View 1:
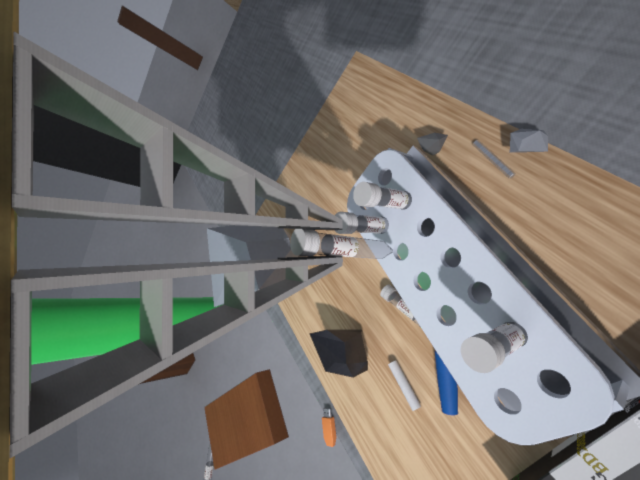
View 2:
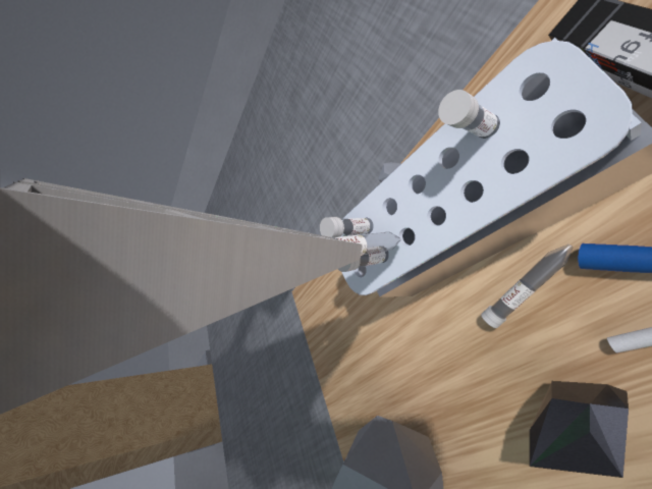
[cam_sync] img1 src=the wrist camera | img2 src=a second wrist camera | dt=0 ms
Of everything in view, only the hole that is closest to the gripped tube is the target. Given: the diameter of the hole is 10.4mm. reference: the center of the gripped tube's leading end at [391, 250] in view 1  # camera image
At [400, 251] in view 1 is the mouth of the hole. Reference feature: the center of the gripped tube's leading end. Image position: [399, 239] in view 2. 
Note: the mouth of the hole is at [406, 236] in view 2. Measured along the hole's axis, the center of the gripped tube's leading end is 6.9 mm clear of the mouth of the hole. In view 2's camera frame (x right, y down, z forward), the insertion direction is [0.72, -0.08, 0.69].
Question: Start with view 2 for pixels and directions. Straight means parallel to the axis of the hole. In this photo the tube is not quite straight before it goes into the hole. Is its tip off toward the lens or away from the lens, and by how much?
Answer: Toward the lens, 5°

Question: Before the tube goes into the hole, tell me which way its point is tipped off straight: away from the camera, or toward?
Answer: Toward

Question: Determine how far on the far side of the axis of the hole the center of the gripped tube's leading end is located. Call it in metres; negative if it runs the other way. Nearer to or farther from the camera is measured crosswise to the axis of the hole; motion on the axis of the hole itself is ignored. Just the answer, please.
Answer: +0.001

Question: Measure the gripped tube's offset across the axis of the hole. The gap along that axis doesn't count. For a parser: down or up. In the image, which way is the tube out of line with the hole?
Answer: down

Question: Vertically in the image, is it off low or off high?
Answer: Low
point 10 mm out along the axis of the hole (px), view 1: [389, 251]
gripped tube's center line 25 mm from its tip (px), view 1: [359, 247]
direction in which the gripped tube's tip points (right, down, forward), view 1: [0.79, 0.09, 0.60]
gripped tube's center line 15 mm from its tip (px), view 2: [380, 242]
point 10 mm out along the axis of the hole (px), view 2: [396, 237]
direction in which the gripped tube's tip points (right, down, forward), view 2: [0.78, -0.10, 0.62]
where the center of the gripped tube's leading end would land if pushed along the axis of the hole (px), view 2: [405, 238]
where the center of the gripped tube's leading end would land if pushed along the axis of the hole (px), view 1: [398, 250]
